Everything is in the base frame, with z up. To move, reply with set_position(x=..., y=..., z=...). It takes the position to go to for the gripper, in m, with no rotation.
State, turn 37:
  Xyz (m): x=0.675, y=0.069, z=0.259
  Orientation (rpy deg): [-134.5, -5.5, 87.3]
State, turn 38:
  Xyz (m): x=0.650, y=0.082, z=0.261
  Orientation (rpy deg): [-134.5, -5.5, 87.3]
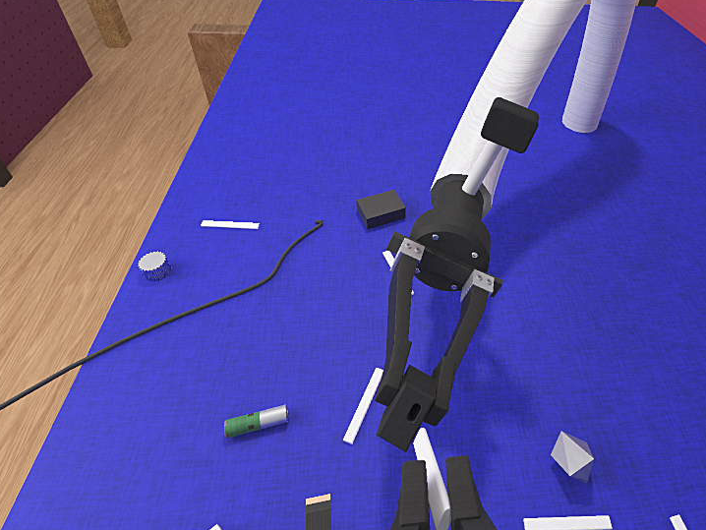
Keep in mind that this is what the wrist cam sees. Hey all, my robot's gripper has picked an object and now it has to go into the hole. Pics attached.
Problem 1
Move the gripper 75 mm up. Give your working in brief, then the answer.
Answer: Now at x=0.650, y=0.082, z=0.261
Move by x=0.000, y=0.000, z=0.075
x: 0.650 + 0.000 = 0.650
y: 0.082 + 0.000 = 0.082
z: 0.261 + 0.075 = 0.336
Final answer: set_position(x=0.650, y=0.082, z=0.336)

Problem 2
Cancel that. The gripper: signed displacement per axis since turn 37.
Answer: x=-0.025, y=0.013, z=0.002
